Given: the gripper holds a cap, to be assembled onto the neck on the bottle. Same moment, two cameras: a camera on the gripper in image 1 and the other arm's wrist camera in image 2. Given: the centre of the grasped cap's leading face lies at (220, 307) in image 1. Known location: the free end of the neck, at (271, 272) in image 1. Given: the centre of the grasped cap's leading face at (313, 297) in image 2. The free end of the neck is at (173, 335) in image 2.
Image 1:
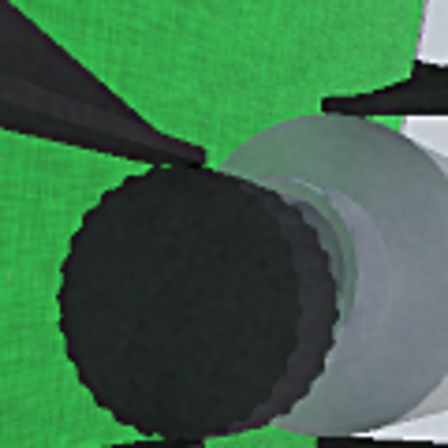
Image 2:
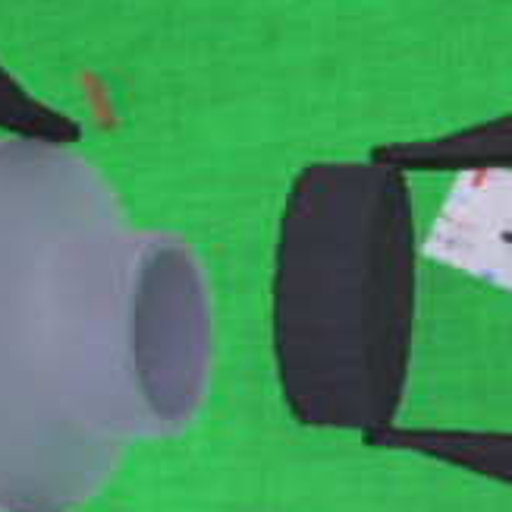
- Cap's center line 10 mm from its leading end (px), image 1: (187, 304)
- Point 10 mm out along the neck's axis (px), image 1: (245, 269)
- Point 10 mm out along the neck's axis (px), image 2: (226, 337)
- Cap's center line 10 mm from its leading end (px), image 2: (372, 299)
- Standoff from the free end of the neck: 27.1 mm
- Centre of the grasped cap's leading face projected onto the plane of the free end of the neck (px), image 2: (162, 295)
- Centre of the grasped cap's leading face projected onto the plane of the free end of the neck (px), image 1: (293, 309)
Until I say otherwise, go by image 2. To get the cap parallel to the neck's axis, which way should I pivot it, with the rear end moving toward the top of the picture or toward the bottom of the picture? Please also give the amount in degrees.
Up, 1°
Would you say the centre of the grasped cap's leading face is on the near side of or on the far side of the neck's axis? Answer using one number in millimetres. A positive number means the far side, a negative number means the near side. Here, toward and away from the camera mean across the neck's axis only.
-4.6
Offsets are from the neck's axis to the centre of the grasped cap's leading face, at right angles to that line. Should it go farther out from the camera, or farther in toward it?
Farther out from the camera, 4.6 mm.
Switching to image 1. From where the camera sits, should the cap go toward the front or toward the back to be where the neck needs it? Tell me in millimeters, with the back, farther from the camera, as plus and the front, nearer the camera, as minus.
+5.0 mm
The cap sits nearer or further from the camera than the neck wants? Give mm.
Nearer, 5.0 mm.
